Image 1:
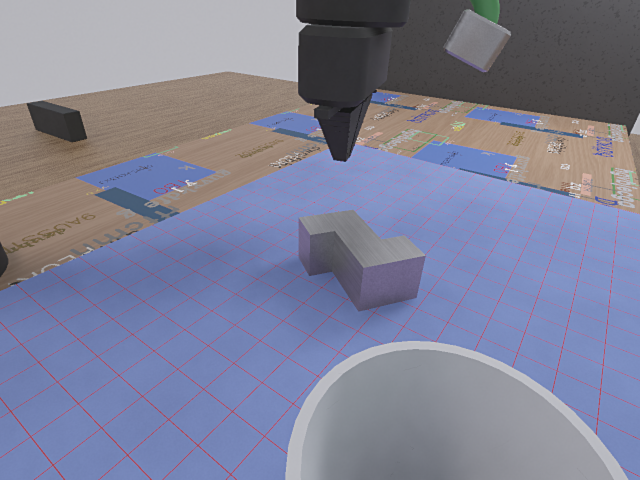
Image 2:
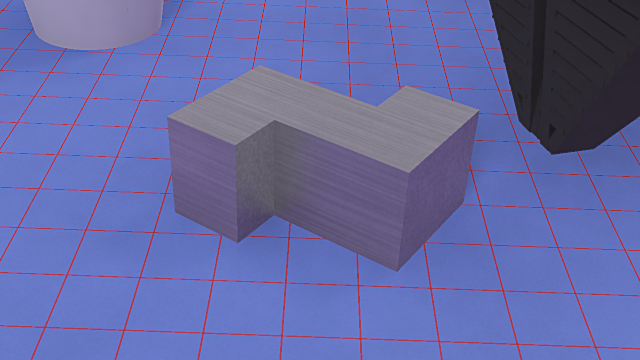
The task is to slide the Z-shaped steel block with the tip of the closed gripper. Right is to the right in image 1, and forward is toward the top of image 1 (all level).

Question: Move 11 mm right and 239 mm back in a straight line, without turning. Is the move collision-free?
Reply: No
